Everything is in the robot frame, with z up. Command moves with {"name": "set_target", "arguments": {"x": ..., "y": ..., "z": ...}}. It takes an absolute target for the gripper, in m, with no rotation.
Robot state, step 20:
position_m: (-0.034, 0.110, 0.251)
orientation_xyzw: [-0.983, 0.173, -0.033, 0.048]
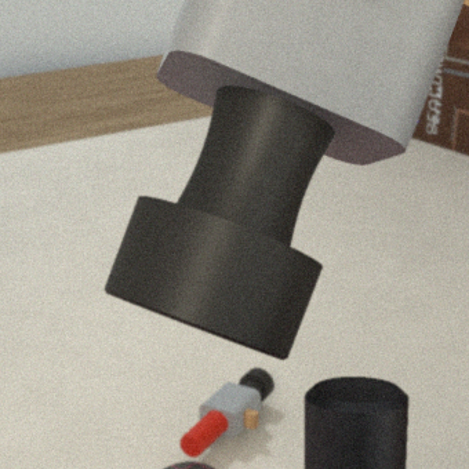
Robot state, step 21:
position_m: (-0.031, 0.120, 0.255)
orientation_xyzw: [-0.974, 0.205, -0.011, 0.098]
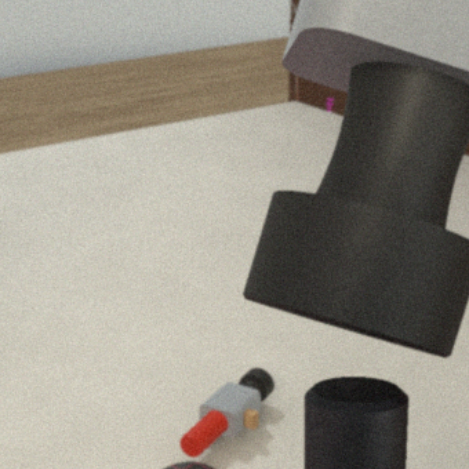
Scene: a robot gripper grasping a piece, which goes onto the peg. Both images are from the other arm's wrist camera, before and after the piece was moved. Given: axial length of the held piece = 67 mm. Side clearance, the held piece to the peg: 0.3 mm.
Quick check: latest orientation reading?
[-0.974, 0.205, -0.011, 0.098]
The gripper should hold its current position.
{"name": "set_target", "arguments": {"x": -0.031, "y": 0.120, "z": 0.255}}
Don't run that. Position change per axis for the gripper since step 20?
(0.003, 0.010, 0.004)
